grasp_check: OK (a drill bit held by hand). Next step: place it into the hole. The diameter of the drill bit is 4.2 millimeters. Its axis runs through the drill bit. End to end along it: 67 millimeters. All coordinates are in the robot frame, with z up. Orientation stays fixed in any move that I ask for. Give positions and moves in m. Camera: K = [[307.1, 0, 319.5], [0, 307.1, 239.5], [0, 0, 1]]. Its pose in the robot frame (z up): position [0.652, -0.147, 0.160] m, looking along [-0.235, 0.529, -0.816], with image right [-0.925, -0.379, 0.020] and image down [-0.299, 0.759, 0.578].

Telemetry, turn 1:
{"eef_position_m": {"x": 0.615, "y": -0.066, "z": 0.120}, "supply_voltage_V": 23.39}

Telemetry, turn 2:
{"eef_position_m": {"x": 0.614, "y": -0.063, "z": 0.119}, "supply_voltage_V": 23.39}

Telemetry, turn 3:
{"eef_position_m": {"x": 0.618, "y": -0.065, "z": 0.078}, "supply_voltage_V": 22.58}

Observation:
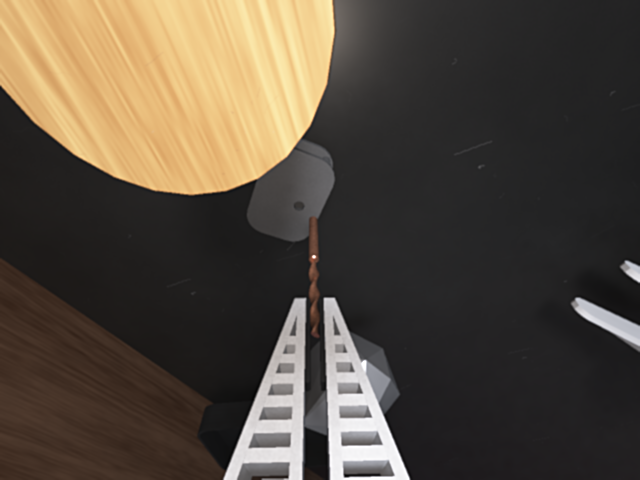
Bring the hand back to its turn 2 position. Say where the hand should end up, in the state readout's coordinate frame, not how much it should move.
{"x": 0.614, "y": -0.063, "z": 0.119}

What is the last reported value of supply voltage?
22.58 V

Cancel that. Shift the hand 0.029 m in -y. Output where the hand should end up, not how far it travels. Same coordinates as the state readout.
{"x": 0.618, "y": -0.094, "z": 0.078}

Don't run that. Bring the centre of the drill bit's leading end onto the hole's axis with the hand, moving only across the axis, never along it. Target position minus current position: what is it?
{"x": 0.008, "y": -0.001, "z": 0.000}
